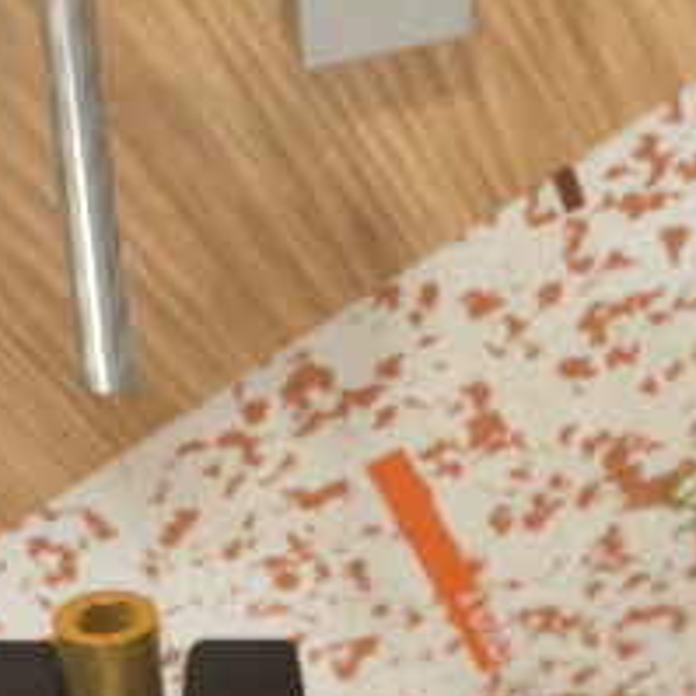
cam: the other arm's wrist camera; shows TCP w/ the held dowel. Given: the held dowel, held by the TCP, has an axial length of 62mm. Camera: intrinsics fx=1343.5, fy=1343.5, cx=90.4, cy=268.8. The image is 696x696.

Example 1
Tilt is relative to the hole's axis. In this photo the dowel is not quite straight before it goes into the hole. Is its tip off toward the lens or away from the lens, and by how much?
Toward the lens, 6.3°

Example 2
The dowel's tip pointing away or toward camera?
toward

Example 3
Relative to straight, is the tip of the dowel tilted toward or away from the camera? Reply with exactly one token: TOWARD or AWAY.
TOWARD

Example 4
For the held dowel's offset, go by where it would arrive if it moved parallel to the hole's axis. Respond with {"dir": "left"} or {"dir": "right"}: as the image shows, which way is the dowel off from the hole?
{"dir": "right"}

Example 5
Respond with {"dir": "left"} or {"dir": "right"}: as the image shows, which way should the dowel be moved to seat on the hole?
{"dir": "left"}

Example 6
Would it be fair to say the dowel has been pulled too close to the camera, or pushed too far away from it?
pulled

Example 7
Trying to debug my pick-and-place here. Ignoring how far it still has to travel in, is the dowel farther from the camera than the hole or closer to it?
Closer
